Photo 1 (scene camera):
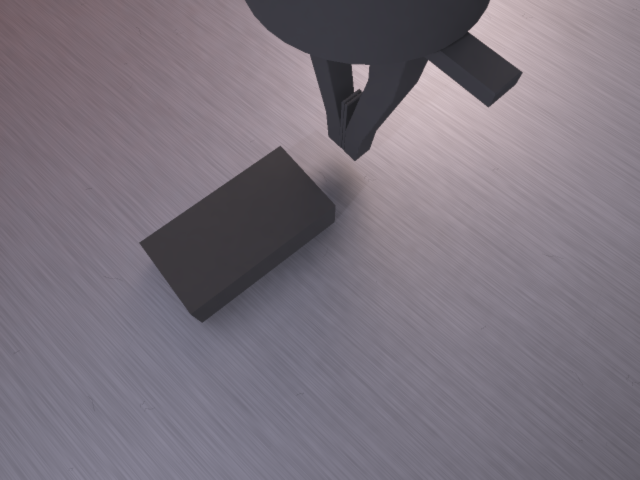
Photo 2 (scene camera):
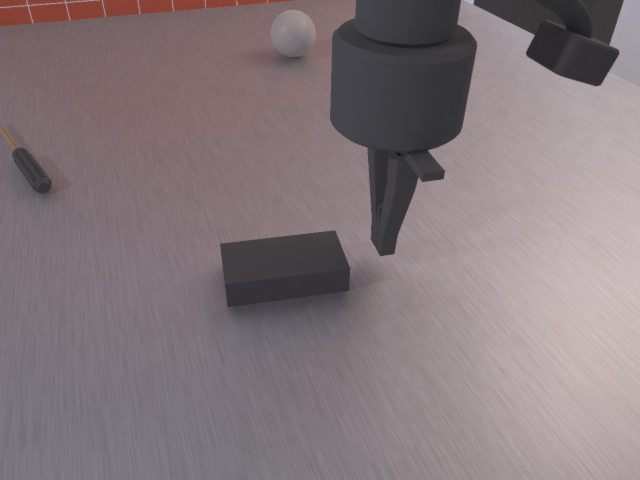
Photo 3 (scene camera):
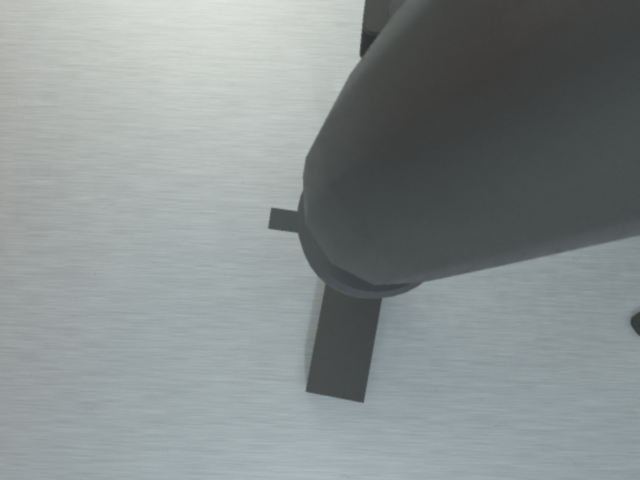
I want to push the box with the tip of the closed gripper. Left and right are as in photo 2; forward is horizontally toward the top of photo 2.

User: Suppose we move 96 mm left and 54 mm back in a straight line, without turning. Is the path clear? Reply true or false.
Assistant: false
